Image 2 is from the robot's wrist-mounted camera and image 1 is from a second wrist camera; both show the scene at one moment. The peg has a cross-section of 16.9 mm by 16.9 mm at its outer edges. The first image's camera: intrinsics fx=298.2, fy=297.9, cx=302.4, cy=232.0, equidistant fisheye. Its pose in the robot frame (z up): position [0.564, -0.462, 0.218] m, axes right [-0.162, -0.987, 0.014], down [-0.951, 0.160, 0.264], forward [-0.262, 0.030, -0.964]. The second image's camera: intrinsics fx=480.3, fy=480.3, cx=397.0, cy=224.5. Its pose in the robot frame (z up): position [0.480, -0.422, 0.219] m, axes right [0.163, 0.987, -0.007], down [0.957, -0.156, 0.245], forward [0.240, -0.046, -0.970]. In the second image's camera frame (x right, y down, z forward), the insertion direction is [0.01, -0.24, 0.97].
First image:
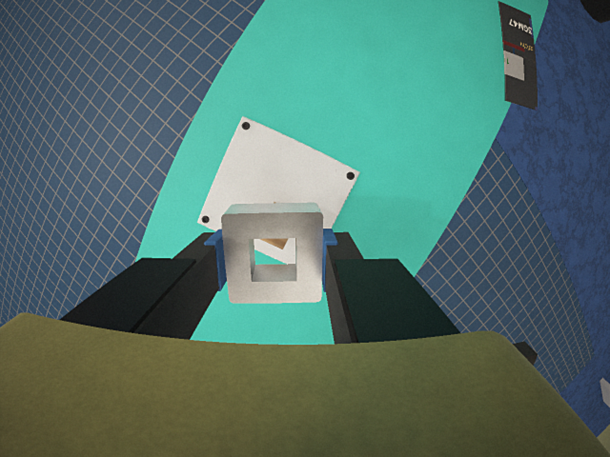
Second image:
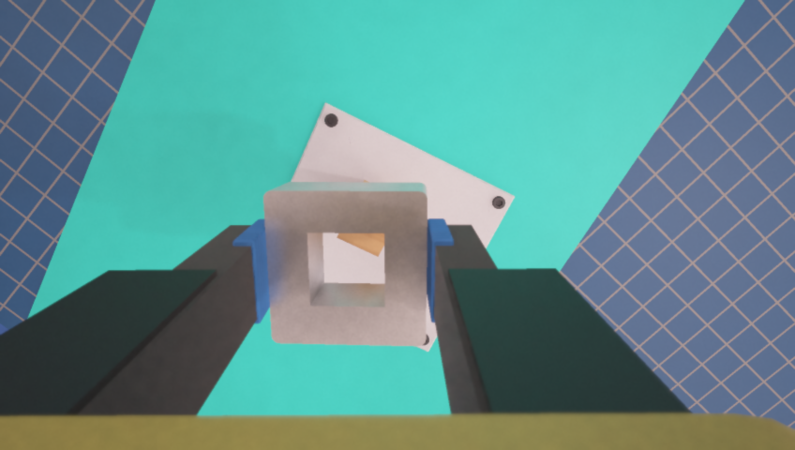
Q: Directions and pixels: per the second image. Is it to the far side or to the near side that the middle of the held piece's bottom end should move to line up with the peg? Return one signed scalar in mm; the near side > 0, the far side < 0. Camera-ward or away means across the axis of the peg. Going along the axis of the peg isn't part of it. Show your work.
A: The second image: leading end at [356, 251], peg at [367, 227]
The first image: leading end at [274, 245], peg at [275, 231]
Let g be the gap along the axis, d the offset away from the second image's camera, and s the offset to the right in the second image
s ≈ -1.3 mm
In the second image it looks 8.0 mm out along the axis: 0.26 g + 0.97 d + 0.01 s = 8.0
In the first image it looks 6.7 mm out along the axis: 0.27 g - 0.96 d = 6.7
Solving: g = 27.7 mm, d = 0.8 mm
Answer: 0.8
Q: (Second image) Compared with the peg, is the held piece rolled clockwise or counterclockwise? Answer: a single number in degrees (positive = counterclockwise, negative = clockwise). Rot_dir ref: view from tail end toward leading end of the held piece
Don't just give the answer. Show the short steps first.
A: Across its leading end, its midline runs from [287, 250] to [426, 252]
Matched to the peg, that would run from [293, 220] to [418, 281]
So it's rolled about 26° counterclockwise
Answer: 26
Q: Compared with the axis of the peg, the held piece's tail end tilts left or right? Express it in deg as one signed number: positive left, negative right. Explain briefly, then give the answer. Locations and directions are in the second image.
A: Leading end at [356, 251]
10 mm back along its center line: [351, 260]
If it were straight, that would be at [353, 261]
The difference has a component of 1.8 px left
At about 3.47 px/mm, that's 1.8 / 3.47 = 0.5 mm
Its tail end leans asin(0.5 / 10) = 3° that way, so its leading end points right
Answer: 3
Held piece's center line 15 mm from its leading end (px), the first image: [273, 256]
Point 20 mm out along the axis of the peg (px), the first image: [273, 241]
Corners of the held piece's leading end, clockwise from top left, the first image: [229, 204], [318, 202], [317, 282], [235, 284]
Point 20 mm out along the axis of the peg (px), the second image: [363, 242]
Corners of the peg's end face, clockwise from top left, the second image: [355, 196], [398, 217], [378, 257], [336, 237]
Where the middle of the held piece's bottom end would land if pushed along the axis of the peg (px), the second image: [363, 228]
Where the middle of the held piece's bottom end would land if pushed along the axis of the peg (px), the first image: [278, 230]
